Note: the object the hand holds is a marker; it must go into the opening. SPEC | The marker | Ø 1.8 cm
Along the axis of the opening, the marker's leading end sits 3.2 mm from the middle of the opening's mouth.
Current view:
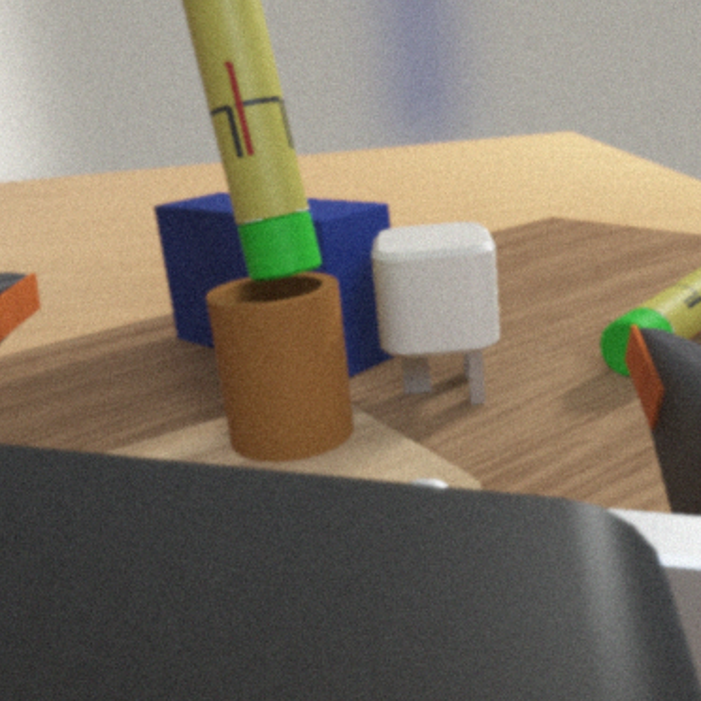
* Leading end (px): [286, 274]
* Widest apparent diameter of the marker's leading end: 65 px
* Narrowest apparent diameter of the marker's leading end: 4 px
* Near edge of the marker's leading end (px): [286, 276]
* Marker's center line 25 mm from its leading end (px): [262, 173]
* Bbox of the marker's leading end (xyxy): [255, 267, 318, 281]
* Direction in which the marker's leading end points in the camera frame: [0.21, 0.96, 0.17]
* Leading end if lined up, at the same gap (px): [271, 276]
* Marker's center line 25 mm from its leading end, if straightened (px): [273, 172]
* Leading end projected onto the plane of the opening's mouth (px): [288, 286]
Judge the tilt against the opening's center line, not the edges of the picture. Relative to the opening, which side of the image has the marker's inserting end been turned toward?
Right
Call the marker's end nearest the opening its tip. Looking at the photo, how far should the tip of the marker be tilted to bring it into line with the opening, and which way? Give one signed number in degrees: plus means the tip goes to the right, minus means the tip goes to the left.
-6°
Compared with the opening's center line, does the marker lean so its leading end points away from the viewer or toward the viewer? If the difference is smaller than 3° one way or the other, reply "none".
Toward
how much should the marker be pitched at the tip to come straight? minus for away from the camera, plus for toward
-10°
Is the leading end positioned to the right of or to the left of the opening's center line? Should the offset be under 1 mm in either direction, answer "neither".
Right
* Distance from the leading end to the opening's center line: 3.9 mm
